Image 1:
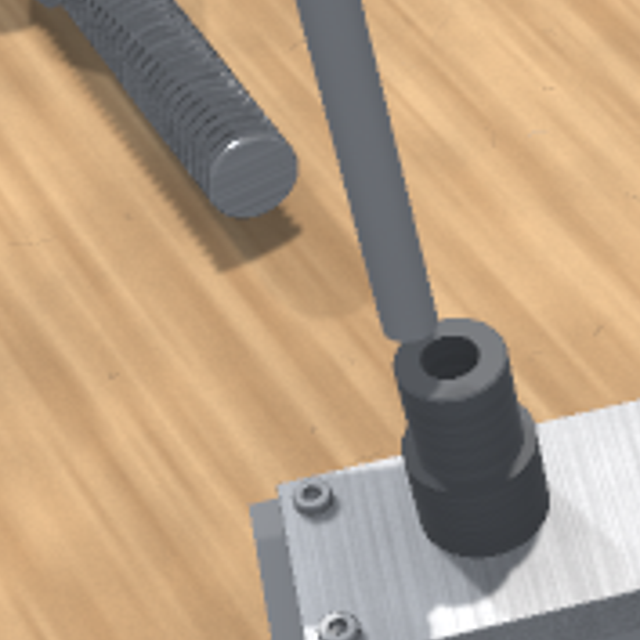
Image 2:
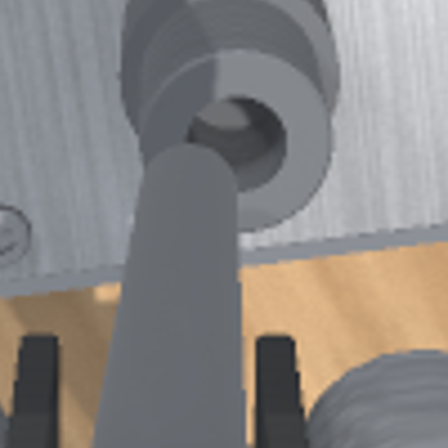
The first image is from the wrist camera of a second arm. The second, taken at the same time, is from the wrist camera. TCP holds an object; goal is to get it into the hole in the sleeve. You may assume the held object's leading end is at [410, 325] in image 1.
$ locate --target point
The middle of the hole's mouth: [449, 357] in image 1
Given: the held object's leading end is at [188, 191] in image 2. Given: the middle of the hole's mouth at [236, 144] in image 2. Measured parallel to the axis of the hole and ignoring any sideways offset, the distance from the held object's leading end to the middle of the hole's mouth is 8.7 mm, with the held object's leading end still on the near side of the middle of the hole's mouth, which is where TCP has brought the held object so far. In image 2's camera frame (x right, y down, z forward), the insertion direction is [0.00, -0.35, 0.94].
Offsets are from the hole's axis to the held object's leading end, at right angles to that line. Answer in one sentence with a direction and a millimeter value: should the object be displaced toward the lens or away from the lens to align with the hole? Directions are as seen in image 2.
It should be displaced 1 mm toward the lens.
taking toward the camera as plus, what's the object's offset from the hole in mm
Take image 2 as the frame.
-1 mm
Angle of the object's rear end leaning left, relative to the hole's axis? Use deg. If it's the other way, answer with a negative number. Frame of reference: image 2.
1
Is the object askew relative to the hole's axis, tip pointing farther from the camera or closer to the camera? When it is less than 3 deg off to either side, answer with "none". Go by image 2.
farther
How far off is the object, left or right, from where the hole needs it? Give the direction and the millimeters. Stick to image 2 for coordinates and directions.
4 mm left
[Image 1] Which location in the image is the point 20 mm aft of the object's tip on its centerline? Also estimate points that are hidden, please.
[381, 208]
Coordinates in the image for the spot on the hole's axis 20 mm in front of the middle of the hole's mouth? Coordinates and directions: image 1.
[427, 259]
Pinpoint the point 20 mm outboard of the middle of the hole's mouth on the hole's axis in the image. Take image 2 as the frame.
[245, 227]
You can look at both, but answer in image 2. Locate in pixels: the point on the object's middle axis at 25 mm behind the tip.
[183, 255]
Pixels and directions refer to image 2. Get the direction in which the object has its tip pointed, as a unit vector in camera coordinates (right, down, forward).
[0.03, -0.18, 0.98]
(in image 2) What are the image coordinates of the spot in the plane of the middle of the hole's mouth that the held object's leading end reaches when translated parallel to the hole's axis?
[186, 157]
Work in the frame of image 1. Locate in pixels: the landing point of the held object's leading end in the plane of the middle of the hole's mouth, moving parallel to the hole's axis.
[420, 366]
